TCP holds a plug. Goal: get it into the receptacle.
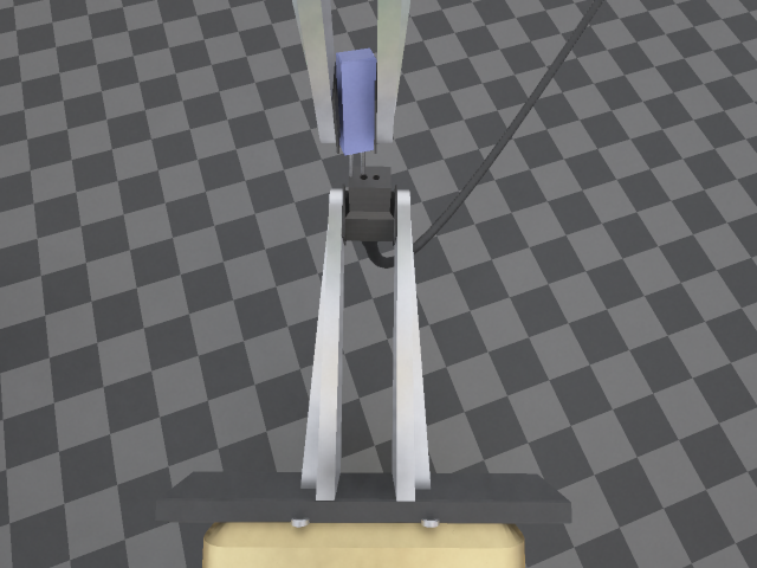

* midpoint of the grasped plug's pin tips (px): (356, 173)
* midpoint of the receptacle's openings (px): (369, 176)
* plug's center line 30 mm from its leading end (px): (356, 72)
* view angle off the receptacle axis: 45.6°
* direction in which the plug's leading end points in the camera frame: [-0.03, 0.56, 0.83]

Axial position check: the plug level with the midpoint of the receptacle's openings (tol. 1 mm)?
yes
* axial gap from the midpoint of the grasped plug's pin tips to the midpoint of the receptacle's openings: 0.7 mm
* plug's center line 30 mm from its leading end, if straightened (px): (354, 75)
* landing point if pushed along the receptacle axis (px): (357, 175)

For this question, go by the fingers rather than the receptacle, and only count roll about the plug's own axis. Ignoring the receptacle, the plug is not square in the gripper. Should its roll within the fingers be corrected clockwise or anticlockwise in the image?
Clockwise

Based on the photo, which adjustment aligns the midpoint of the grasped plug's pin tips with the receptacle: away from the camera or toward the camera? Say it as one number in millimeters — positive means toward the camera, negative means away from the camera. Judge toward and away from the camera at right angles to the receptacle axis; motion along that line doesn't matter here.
0.4

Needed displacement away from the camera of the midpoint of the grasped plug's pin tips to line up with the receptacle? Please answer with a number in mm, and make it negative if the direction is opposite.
-0.4

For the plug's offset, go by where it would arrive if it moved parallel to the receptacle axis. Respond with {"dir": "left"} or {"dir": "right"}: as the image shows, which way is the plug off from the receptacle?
{"dir": "left"}

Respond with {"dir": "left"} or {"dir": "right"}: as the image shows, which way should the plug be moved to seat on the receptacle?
{"dir": "right"}

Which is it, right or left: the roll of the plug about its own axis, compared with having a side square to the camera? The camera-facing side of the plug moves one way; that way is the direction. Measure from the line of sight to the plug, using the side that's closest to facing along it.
right

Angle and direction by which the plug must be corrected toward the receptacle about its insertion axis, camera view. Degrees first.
18.4° clockwise

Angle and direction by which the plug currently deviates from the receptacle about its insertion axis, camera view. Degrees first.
18.4° counterclockwise

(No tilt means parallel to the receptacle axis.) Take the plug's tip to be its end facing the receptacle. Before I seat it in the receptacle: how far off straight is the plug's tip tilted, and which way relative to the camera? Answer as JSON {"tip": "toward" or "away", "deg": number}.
{"tip": "toward", "deg": 2.1}
